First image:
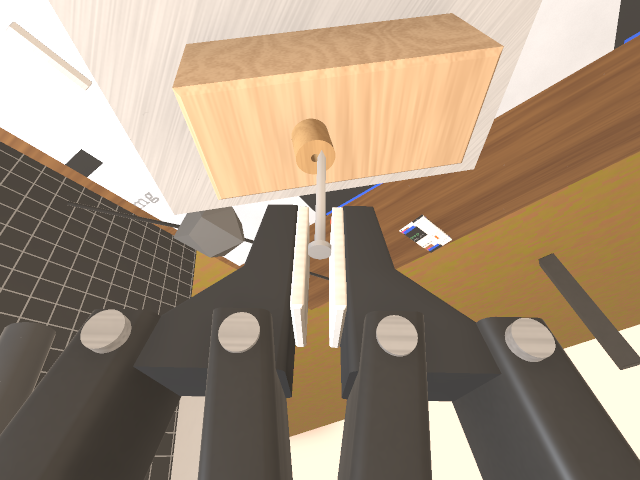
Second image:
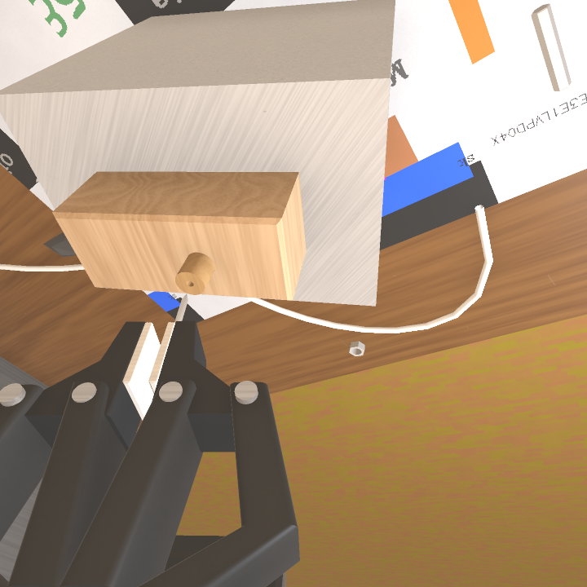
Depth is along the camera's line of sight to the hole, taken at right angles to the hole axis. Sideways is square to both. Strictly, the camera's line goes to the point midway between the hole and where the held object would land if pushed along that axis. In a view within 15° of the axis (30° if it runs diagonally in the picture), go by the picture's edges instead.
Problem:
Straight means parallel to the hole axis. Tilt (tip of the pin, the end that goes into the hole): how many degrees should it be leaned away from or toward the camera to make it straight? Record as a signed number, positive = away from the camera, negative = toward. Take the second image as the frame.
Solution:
-8°
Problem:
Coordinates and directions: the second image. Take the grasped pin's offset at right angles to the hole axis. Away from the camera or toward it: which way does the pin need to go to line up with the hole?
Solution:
toward
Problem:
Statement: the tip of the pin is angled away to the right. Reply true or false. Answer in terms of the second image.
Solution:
false
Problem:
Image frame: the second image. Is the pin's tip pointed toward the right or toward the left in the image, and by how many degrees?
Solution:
Toward the left, 8°
